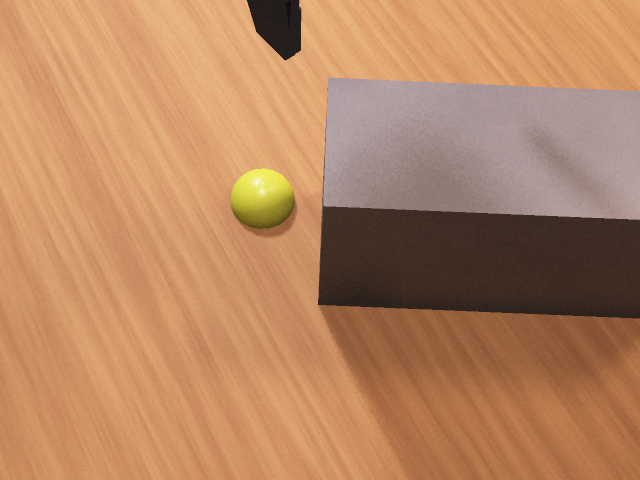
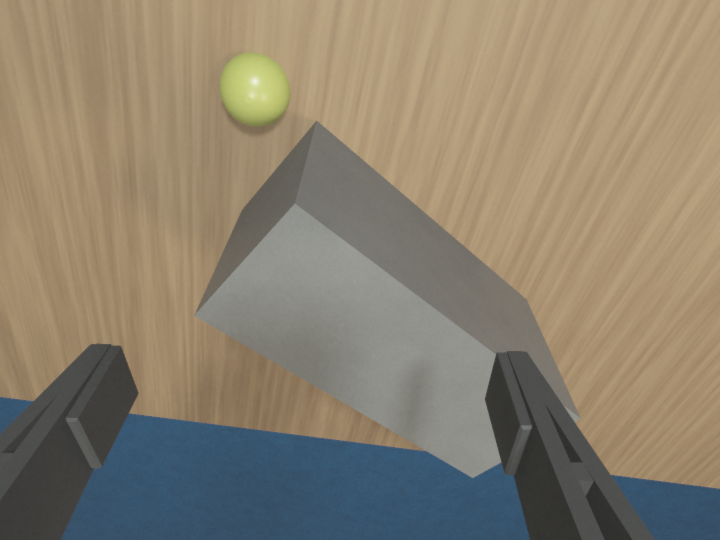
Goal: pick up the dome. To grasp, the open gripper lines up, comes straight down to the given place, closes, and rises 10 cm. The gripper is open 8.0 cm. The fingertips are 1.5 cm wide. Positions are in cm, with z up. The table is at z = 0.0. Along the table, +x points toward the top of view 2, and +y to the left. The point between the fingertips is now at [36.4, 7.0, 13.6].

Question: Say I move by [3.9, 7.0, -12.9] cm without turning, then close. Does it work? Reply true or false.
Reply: false

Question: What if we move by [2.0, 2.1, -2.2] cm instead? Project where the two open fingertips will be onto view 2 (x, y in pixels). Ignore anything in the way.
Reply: [55, 240] and [393, 246]

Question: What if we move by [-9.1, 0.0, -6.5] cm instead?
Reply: [246, 403] and [426, 407]
